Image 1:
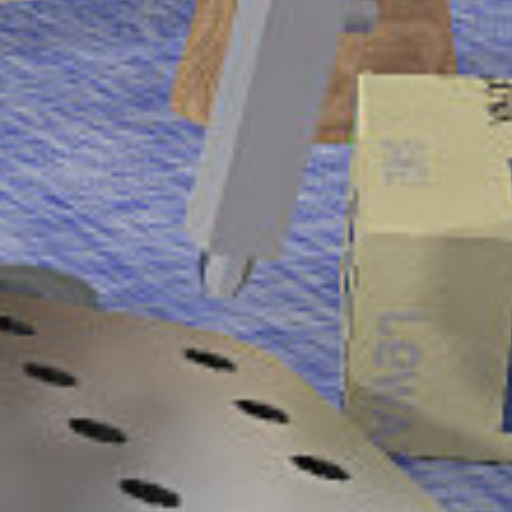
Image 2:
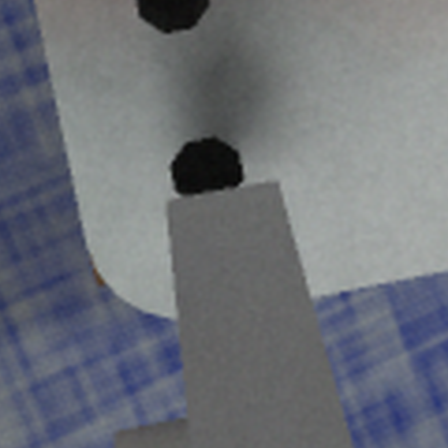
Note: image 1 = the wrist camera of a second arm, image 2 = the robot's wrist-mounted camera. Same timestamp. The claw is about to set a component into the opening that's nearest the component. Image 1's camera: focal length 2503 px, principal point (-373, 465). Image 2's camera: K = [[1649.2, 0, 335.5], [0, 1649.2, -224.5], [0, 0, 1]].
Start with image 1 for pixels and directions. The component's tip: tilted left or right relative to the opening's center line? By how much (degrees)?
4 deg right
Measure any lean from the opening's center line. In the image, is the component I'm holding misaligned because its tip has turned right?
Yes
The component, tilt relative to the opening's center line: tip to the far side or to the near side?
Far side
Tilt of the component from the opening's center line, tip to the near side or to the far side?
Far side
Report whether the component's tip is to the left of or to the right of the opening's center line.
Left
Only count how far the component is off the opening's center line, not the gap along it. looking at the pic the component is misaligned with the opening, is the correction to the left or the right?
to the right
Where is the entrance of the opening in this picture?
(210, 360)
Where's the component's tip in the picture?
(218, 295)
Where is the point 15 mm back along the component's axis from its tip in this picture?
(256, 146)
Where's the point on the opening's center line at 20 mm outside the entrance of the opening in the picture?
(274, 166)
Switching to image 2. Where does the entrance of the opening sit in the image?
(207, 172)
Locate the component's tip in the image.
(224, 212)
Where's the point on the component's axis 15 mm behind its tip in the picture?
(243, 313)
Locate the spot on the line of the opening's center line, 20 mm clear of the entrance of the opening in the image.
(205, 304)
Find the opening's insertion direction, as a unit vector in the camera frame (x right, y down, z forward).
[-0.07, -0.17, 0.98]
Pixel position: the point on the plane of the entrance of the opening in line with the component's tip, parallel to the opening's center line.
(223, 174)
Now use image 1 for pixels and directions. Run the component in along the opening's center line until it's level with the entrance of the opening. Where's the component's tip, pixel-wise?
(198, 356)
